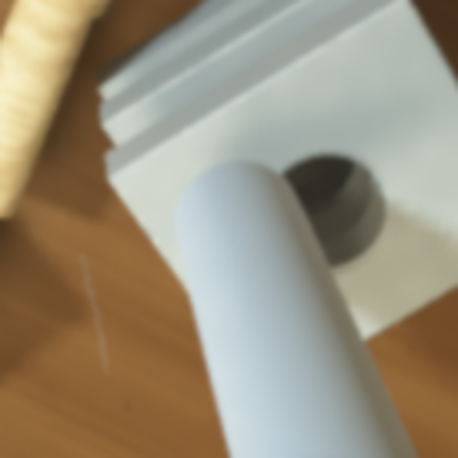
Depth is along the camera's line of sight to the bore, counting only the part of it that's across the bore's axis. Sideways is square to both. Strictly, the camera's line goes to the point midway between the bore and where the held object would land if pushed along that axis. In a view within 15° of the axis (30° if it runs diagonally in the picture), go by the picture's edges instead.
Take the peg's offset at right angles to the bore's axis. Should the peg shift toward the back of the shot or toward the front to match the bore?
Toward the back
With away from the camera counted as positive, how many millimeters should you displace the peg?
7.0 mm
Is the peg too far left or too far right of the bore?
left
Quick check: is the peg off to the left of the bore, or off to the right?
It's off to the left.
